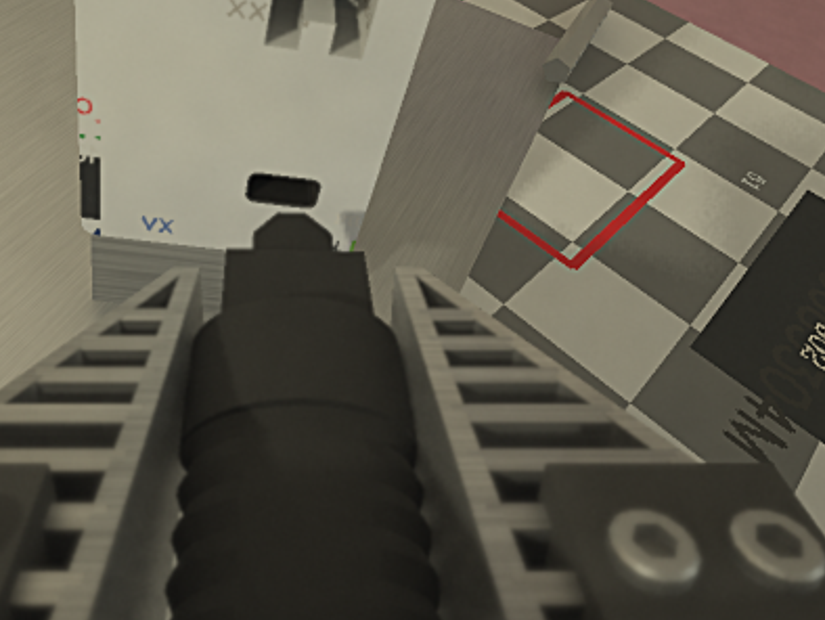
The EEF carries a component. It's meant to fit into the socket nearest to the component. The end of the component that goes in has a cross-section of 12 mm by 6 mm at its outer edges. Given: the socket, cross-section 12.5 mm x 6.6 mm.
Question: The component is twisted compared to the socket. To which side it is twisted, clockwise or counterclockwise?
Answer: Counterclockwise

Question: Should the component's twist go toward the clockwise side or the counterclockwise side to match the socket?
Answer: clockwise

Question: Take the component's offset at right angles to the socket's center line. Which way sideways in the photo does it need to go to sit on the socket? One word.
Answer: left

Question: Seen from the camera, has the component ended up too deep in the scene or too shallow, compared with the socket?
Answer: Too shallow

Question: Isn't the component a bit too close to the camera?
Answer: Yes

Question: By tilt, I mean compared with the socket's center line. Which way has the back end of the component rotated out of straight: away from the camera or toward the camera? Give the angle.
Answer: Toward the camera, 10°

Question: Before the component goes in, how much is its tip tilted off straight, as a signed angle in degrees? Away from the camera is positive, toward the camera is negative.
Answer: +10°

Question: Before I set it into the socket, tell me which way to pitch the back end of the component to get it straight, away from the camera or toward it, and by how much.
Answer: Away from the camera by 10°
